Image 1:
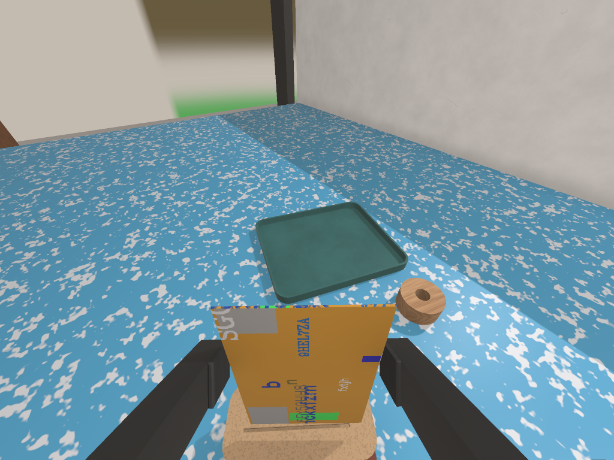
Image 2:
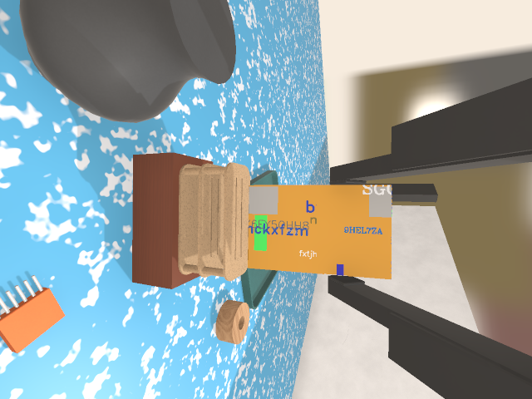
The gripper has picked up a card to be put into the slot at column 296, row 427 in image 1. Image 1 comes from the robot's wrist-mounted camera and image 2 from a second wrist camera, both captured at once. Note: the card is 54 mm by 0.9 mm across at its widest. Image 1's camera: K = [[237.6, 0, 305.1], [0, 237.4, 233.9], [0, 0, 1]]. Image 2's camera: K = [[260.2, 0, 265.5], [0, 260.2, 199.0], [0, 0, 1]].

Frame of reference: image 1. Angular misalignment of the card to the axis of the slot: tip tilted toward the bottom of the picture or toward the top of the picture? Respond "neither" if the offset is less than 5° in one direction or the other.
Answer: down

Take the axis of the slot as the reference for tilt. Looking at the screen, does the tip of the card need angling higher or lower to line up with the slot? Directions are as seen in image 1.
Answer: Higher

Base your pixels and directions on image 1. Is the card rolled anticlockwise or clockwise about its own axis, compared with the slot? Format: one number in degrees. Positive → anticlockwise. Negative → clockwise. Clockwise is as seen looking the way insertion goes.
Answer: -2
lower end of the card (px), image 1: (306,422)
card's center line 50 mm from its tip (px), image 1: (305,369)
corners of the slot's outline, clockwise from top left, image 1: (245,428), (347,423), (347,426), (244,432)
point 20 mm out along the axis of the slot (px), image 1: (295,417)
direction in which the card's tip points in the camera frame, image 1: [0.01, 0.83, 0.55]
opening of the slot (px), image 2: (236,218)
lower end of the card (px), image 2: (248,226)
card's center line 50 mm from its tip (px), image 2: (326,229)
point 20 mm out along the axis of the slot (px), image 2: (264,219)
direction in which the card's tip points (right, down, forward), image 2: [-0.97, -0.01, 0.25]
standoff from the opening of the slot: 9.1 mm
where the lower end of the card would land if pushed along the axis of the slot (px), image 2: (236,225)
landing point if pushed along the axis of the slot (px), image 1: (305,426)

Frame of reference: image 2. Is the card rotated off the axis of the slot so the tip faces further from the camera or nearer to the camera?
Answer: nearer

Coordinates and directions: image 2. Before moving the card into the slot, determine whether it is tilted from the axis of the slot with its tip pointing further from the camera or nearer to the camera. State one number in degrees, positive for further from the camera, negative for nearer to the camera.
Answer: -7

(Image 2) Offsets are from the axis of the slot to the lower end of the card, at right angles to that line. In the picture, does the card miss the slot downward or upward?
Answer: It misses downward in the picture.
